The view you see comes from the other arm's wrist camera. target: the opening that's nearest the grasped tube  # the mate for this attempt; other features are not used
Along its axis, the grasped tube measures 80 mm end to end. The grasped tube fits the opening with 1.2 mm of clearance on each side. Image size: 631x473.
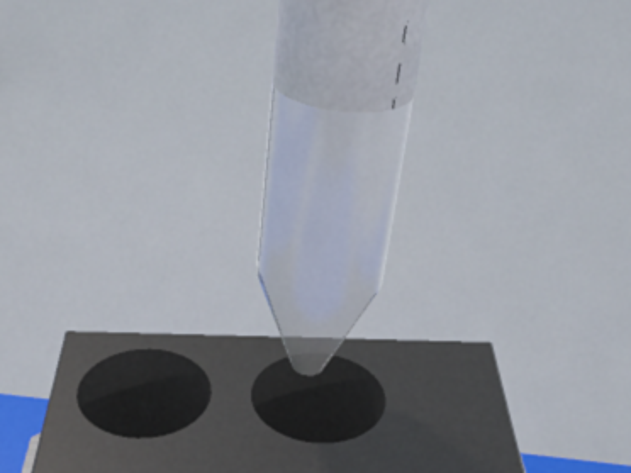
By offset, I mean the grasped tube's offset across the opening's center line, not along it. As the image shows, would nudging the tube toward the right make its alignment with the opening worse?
No
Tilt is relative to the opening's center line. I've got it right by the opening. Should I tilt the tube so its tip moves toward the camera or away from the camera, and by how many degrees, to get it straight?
Tip away from the camera, 5°
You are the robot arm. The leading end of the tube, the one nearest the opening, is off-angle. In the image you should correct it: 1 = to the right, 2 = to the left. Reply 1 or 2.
1
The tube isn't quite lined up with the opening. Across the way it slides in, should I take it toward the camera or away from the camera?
toward
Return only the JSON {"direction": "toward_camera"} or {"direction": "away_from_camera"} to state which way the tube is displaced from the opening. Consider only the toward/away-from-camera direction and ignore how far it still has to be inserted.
{"direction": "away_from_camera"}
